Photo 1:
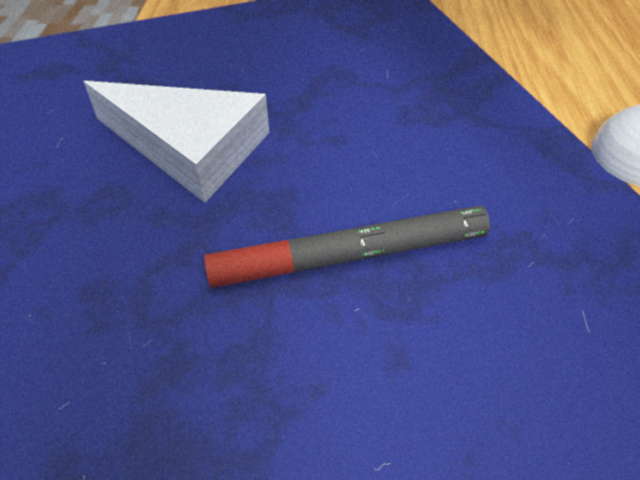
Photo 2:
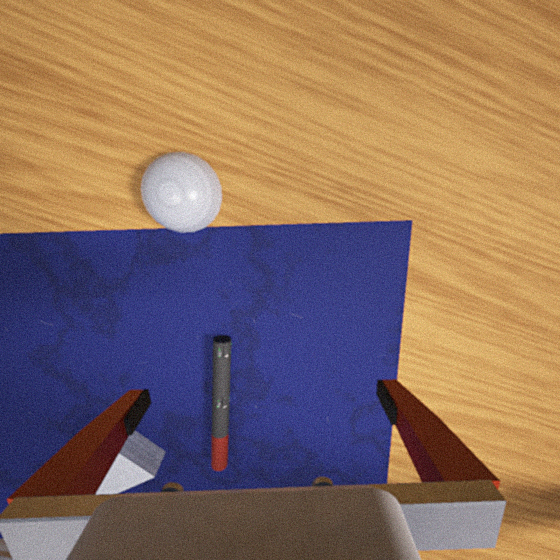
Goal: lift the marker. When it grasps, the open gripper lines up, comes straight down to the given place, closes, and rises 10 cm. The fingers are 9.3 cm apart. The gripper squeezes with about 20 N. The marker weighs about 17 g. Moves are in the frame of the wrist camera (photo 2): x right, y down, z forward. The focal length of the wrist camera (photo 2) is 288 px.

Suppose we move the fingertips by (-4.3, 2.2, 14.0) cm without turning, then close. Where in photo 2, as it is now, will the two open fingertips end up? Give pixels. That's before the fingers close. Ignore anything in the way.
(172, 357) and (276, 352)

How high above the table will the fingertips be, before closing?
0.5 cm

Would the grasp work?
Yes.
